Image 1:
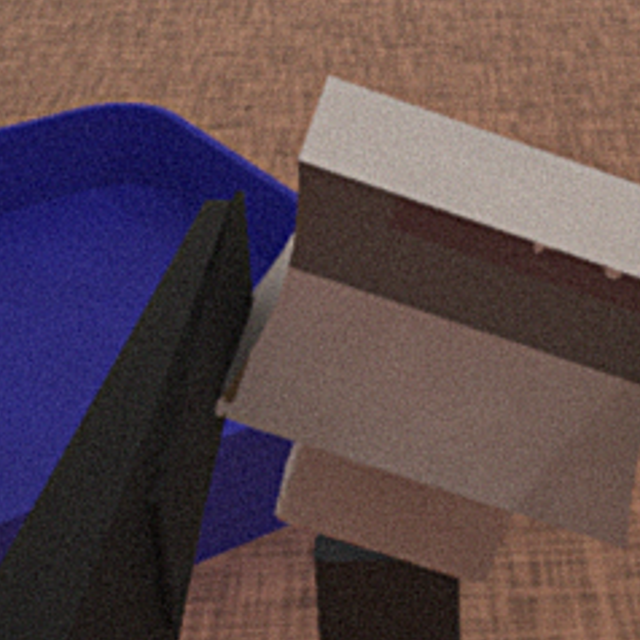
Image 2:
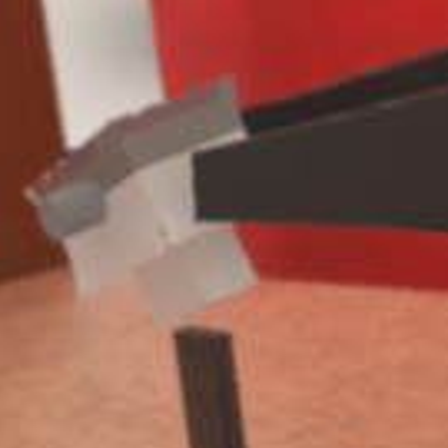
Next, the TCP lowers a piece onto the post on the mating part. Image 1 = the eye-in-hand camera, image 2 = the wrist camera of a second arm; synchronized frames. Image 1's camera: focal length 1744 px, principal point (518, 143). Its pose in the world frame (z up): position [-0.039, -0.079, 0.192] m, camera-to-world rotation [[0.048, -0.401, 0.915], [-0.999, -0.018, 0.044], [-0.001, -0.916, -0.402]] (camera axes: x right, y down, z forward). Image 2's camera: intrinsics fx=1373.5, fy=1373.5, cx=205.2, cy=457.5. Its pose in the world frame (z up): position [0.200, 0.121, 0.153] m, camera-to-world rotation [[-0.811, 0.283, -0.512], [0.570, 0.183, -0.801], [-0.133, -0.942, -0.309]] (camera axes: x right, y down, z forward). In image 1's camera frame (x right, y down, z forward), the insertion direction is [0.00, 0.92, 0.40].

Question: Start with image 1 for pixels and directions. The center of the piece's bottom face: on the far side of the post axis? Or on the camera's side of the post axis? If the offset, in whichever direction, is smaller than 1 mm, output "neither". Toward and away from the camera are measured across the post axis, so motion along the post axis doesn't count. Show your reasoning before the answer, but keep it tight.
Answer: Image 1: leading end at (383, 524), post at (387, 544)
Image 2: leading end at (209, 306), post at (201, 331)
Let g be the gap along the axis, d the offset away from image 1's camera, and s the offset to the right in image 1
s ≈ -0.2 mm
In image 1 it looks 1.6 mm out along the axis: 0.8 g + 0.59 d = 1.6
In image 2 it looks 3.9 mm out along the axis: 0.98 g - 0.15 d + 0.17 s = 3.9
Solving: g = 3.7 mm, d = -2.3 mm
Answer: Camera's side
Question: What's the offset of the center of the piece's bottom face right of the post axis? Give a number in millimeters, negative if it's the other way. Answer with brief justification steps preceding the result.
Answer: Leading end at (383, 524), post at (387, 544)
Gap along the axis ≈ 3.7 mm
Pushed straight on, it lands at (384, 561)
Its miss has a component of 2.8 px left
Scale that way ≈ 12.18 px/mm
Offset = 2.8 / 12.18 = 0.2 mm
Answer: -0.2
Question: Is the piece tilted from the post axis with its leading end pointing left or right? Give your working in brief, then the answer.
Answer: Leading end at (383, 524)
30 mm back along its center line: (511, 190)
If it were straight, that would be at (370, 187)
The difference has a component of 143.0 px right
At about 13.27 px/mm, that's 143.0 / 13.27 = 10.8 mm
Its top leans asin(10.8 / 30) = 21° that way, so its leading end points left
Answer: Left
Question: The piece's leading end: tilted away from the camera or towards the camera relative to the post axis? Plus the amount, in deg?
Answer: Towards, 6°
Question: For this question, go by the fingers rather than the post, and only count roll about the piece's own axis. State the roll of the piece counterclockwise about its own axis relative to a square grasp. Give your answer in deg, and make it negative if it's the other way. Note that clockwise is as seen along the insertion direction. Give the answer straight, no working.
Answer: 1
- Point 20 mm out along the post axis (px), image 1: (379, 333)
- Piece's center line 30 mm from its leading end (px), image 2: (126, 138)
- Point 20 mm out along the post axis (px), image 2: (184, 208)
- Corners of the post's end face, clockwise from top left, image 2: (168, 331), (188, 324), (234, 331), (214, 338)
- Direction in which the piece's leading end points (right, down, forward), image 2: [0.44, 0.89, 0.09]
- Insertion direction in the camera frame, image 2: [0.13, 0.94, 0.31]
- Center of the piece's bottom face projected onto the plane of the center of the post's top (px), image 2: (212, 328)
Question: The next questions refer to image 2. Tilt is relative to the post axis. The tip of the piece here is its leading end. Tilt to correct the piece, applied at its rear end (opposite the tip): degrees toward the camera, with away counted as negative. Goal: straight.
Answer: 12°
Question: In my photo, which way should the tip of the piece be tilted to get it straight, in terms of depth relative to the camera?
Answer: Away from the camera
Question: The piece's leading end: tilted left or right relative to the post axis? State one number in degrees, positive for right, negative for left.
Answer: 18
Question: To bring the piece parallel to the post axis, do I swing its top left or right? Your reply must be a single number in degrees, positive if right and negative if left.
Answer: 18
